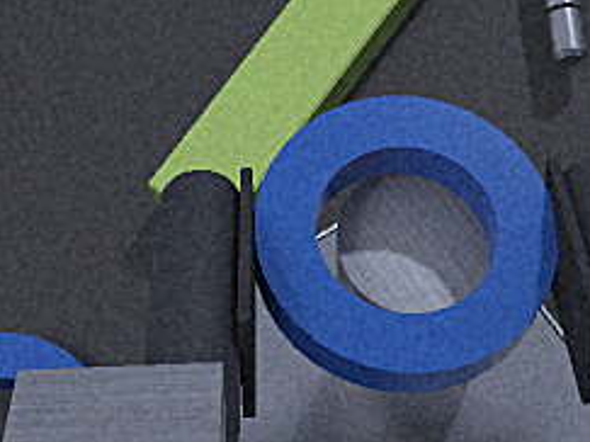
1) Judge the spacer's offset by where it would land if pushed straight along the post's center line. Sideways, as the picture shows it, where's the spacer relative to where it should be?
Too far left

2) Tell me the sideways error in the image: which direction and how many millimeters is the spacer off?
Left, 2 mm

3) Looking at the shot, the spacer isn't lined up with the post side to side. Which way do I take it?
Right

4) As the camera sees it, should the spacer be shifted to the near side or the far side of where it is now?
the far side

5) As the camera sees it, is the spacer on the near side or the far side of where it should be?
the near side

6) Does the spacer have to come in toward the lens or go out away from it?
out

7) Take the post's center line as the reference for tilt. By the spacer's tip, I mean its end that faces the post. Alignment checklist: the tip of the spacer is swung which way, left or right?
left

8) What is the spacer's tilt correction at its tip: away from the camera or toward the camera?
The tip needs 3° away from the camera.
